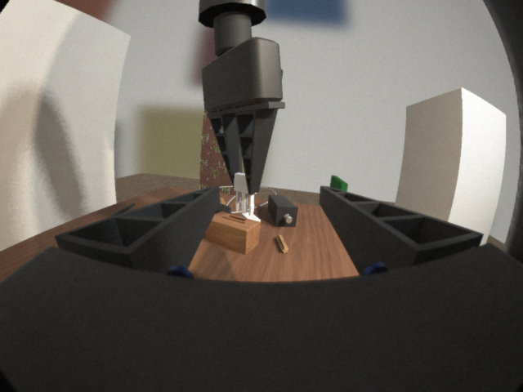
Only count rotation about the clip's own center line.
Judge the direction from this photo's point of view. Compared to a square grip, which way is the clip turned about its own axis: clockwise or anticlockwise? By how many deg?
Anticlockwise, 20.3°
